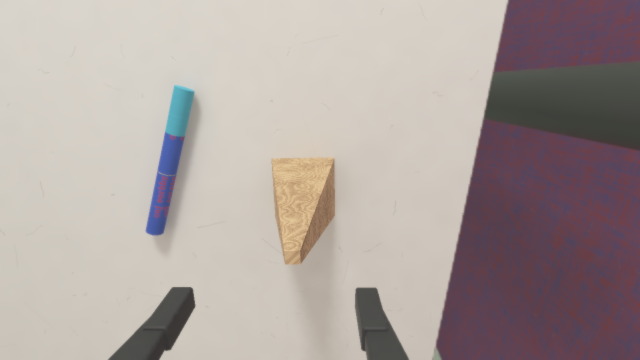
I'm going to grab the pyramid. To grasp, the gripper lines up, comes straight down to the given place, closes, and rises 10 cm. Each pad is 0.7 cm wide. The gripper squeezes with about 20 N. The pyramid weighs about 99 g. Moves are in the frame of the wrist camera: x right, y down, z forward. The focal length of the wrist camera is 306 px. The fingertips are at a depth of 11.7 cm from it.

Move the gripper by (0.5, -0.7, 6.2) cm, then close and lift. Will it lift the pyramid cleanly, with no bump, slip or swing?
Yes.

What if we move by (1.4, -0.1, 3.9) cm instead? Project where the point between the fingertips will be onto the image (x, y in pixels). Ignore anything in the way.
(313, 265)

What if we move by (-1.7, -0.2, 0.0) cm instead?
(231, 291)

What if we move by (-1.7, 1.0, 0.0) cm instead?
(230, 322)

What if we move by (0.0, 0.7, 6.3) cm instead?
(290, 267)

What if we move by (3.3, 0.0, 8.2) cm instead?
(344, 248)

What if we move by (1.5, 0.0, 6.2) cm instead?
(315, 256)
